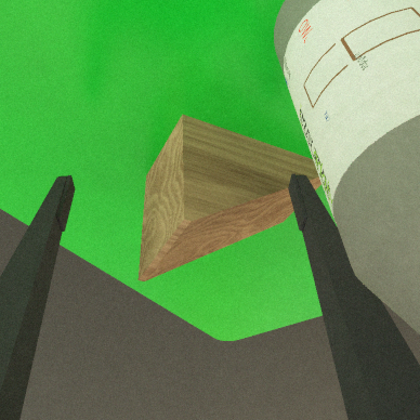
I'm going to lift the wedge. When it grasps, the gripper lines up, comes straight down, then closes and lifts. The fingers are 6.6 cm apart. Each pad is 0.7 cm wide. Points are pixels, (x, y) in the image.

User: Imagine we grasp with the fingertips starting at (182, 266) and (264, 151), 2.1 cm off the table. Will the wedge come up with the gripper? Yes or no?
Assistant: Yes
